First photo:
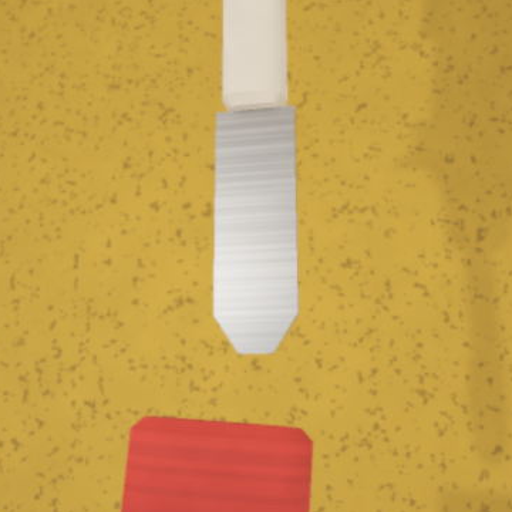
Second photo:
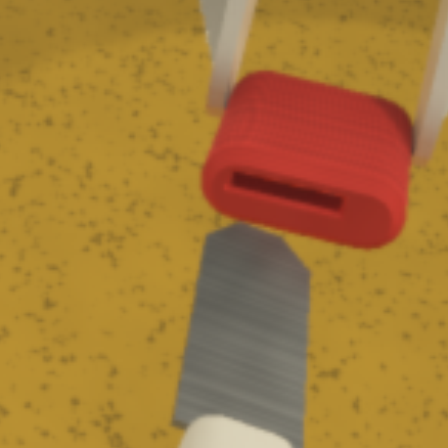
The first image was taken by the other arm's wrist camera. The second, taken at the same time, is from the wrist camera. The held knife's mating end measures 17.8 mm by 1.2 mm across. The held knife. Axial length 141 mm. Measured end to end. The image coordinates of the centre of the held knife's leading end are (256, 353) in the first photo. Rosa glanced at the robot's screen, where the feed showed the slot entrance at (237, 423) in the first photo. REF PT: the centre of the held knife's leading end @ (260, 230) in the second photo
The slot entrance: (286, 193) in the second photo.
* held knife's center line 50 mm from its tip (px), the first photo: (255, 127)
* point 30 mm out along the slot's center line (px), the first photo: (249, 277)
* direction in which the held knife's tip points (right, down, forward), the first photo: [0.00, 0.98, -0.21]
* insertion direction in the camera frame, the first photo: [-0.08, 0.98, -0.21]
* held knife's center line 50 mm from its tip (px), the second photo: (239, 424)
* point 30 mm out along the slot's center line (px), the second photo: (263, 284)
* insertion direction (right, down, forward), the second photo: [0.11, -0.51, 0.85]
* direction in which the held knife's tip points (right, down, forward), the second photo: [0.03, -0.53, 0.85]
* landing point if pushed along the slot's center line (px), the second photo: (271, 190)
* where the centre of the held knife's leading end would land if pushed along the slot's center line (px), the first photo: (250, 424)
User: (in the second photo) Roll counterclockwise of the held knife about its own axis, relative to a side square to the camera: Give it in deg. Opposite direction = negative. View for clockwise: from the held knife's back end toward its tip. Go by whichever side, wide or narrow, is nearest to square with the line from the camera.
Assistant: -16.6
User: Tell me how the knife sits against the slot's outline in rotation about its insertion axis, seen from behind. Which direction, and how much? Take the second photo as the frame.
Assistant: Clockwise, 11.0 degrees
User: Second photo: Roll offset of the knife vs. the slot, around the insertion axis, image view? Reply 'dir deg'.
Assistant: cw 11.0
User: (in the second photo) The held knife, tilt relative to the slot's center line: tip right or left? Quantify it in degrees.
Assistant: left, 4.6°
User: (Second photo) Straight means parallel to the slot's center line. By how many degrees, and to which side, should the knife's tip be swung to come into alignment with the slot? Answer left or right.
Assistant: 4.6 degrees, right
